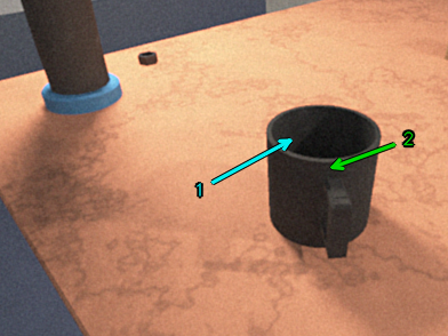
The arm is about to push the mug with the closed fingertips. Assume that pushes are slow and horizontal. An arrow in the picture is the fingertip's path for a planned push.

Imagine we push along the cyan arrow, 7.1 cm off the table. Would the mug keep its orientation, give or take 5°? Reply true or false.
false

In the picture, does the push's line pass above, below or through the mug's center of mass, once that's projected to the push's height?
Above it

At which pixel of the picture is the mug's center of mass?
(321, 185)

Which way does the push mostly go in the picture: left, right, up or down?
right

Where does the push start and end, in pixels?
From (213, 182) to (289, 140)
